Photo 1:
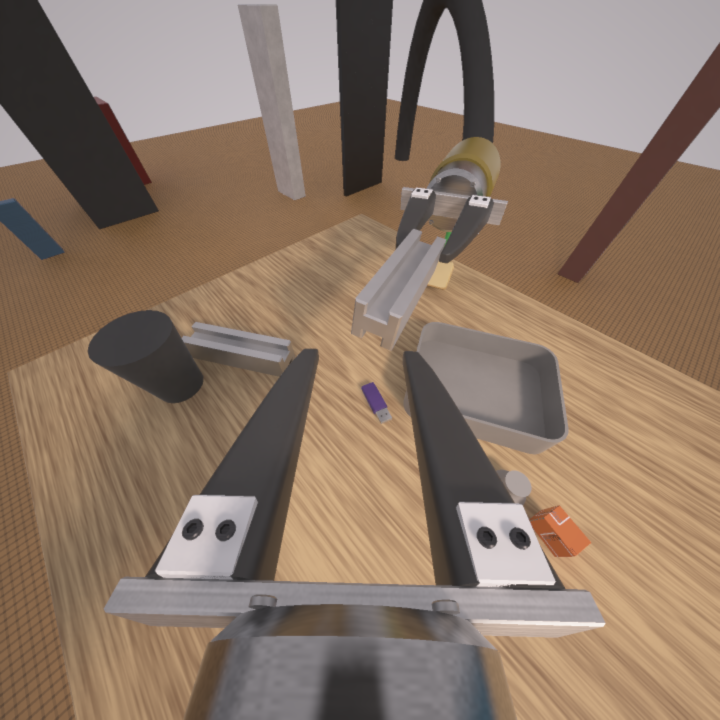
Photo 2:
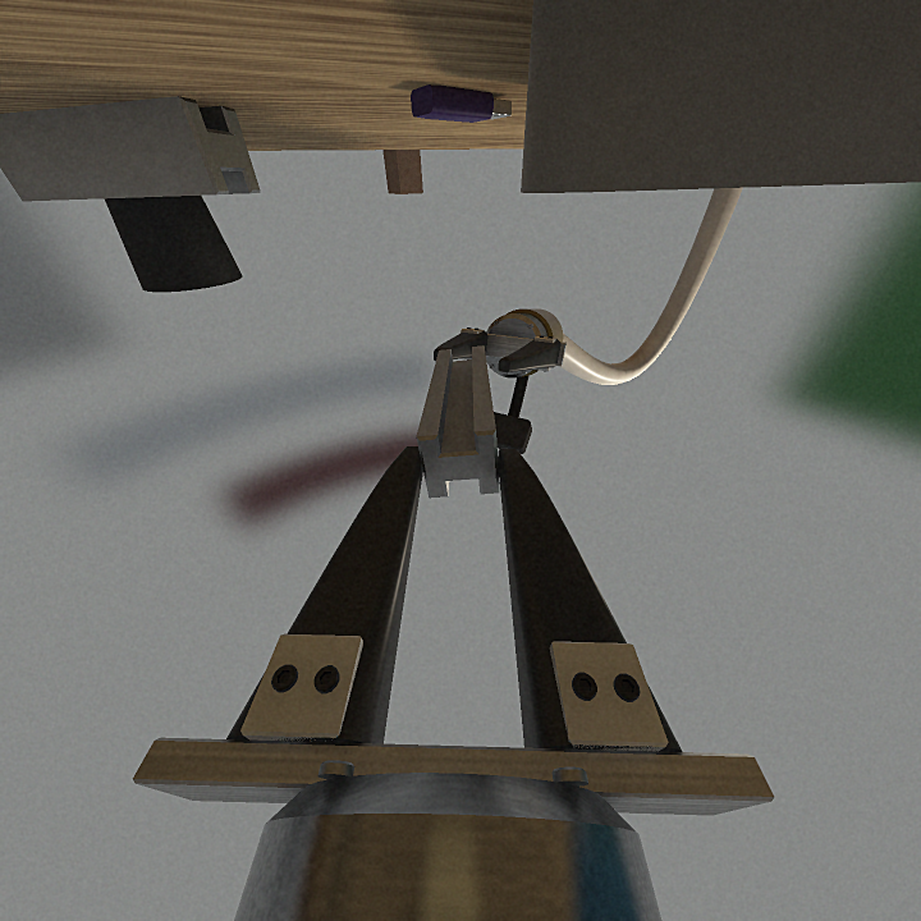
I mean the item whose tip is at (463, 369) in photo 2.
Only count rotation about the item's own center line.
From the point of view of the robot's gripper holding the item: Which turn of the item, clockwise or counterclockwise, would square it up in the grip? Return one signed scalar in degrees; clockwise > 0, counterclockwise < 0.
7

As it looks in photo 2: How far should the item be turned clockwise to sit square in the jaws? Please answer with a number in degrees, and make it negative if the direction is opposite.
7
